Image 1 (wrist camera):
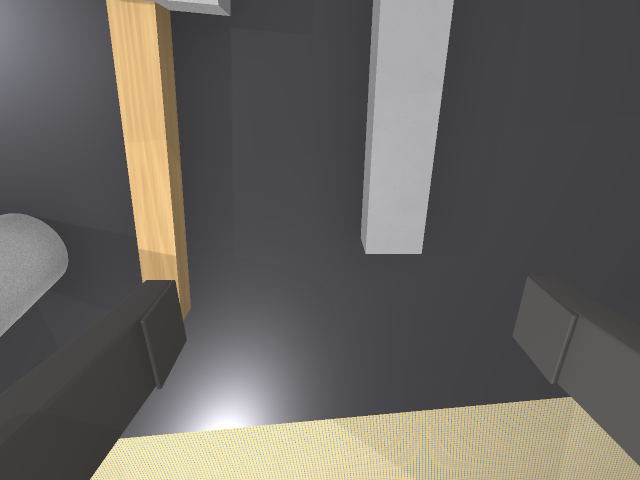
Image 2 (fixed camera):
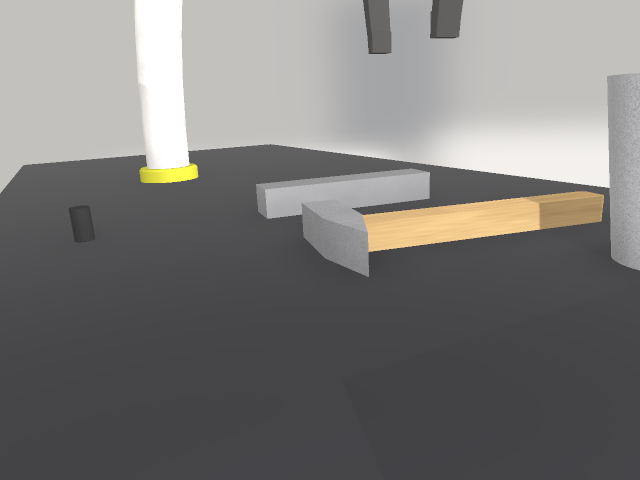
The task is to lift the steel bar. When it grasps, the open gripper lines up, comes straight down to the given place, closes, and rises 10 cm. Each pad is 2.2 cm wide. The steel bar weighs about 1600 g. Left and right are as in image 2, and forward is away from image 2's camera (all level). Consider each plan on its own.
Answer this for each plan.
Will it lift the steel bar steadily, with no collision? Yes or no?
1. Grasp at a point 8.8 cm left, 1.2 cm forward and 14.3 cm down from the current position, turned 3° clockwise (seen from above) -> No
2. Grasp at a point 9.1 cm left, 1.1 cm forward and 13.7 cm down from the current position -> No
